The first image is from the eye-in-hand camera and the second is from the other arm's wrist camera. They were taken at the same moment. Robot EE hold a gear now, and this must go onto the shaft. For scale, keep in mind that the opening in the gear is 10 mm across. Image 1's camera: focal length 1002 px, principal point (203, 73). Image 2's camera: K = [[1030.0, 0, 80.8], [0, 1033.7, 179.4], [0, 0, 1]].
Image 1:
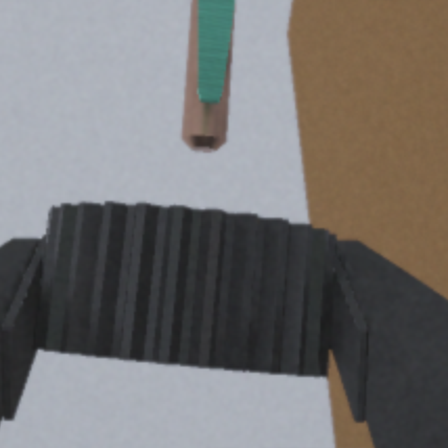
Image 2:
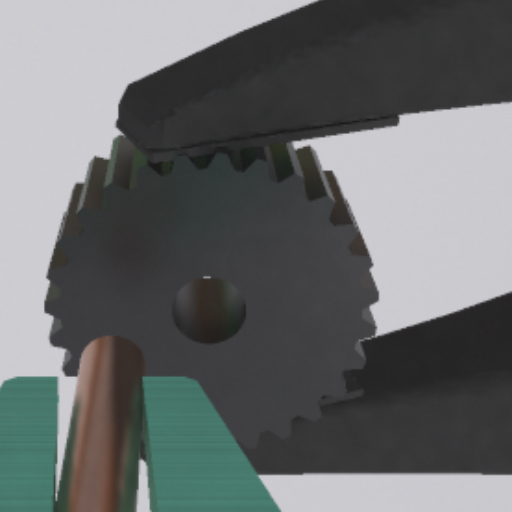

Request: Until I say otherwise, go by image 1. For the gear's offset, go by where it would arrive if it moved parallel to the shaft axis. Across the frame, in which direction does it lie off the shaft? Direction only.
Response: left
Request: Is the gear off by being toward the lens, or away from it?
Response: Toward the lens, 12 mm.
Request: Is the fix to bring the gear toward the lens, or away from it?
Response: Away from the lens, 12 mm.
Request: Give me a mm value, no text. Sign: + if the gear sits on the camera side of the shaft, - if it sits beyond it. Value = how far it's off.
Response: 12
